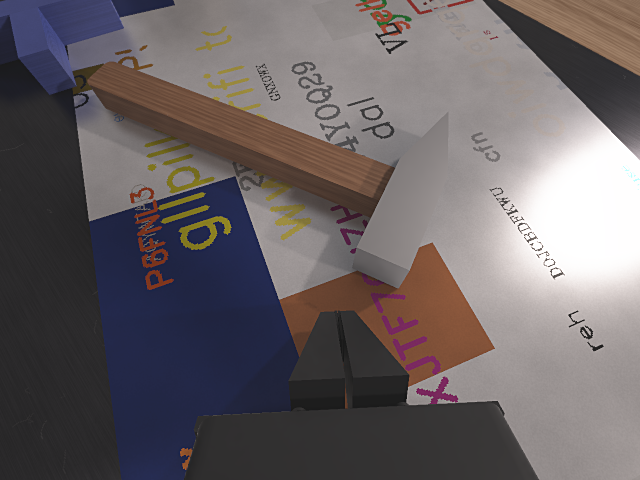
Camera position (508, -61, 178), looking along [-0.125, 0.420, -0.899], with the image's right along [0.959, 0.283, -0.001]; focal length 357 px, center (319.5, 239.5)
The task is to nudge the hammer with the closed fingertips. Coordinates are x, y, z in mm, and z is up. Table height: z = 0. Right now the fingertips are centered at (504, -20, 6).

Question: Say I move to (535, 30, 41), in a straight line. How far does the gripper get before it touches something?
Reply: About 31 mm

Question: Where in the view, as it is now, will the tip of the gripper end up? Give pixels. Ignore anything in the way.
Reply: (436, 213)
